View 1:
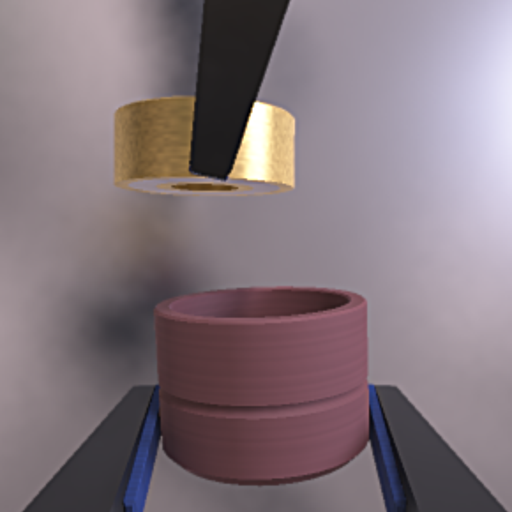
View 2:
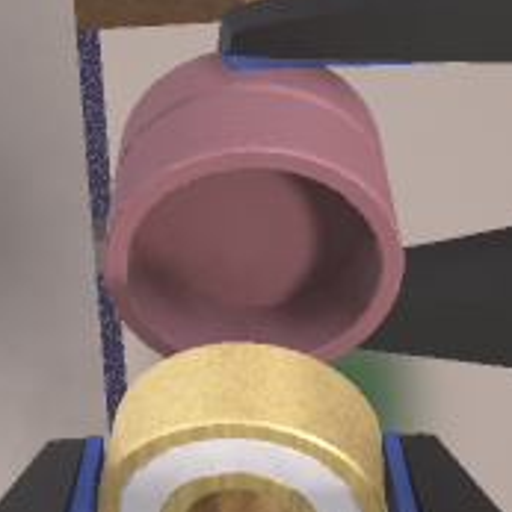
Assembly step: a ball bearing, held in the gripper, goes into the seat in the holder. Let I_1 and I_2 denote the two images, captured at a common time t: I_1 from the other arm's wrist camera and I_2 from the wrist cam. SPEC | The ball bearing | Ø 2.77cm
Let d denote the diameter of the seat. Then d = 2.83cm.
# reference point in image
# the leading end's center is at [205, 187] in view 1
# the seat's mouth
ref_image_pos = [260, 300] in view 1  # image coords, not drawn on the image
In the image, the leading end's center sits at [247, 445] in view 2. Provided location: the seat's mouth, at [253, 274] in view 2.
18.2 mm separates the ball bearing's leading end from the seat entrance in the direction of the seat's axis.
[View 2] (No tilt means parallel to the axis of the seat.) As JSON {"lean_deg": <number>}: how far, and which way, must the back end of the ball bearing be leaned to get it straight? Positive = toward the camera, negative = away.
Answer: {"lean_deg": -3.4}

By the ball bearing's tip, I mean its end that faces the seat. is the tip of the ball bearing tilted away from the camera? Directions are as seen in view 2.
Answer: yes

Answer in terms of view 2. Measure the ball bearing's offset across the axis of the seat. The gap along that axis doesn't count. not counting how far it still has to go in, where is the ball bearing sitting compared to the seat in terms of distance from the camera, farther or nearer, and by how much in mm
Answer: farther, 7.9 mm

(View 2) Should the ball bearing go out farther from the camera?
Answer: No

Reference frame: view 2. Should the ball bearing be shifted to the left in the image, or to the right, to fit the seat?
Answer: It should be shifted to the right.

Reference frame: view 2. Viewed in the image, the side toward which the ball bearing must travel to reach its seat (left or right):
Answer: Right

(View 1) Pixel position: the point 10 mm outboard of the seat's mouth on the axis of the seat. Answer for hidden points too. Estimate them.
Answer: [257, 238]

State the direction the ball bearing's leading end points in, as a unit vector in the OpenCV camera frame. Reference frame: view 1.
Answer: [-0.01, 1.00, 0.04]

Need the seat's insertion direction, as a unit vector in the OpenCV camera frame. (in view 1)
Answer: [0.04, 0.99, 0.13]

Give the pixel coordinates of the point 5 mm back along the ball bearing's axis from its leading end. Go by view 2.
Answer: [243, 481]

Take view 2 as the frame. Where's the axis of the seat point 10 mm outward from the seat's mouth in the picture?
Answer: [255, 335]

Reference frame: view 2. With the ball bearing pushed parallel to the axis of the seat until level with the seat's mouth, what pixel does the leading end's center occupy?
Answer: [245, 326]

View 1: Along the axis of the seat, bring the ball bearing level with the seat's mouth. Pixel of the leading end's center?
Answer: [210, 302]

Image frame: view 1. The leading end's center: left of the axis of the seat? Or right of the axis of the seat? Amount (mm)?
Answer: left, 7.9 mm
